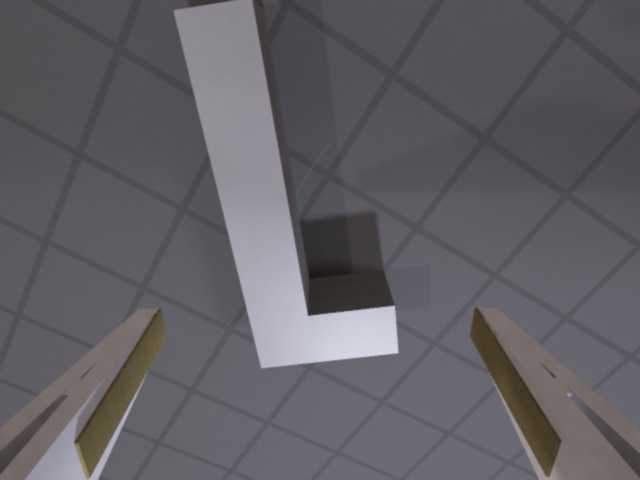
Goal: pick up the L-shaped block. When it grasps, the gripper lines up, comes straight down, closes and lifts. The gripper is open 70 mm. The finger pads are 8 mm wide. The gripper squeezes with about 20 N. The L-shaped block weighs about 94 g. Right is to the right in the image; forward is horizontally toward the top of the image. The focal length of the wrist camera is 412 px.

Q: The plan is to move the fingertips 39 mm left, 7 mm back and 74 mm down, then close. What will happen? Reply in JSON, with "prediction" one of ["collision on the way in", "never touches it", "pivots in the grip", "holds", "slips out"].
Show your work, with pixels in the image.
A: Open fingertips: (132, 228) and (308, 228)
Their height above the table: 9 mm
Way in: clear.
The fingers overlap it by 20 mm from their tips.
Width at the pads: 22 mm
Once gripped, the pads press on it head-on.
Weight: about 94 g
Center of mass: (282, 228), 5 mm horizontally from the middle of where it's gripped
The pads can hold that.
Answer: {"prediction": "holds"}

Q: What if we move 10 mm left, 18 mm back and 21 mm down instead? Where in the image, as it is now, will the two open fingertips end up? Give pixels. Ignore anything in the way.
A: (162, 330) and (402, 329)

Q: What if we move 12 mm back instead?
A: (169, 364) and (462, 363)

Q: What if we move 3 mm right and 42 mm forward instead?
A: (143, 132) and (521, 131)
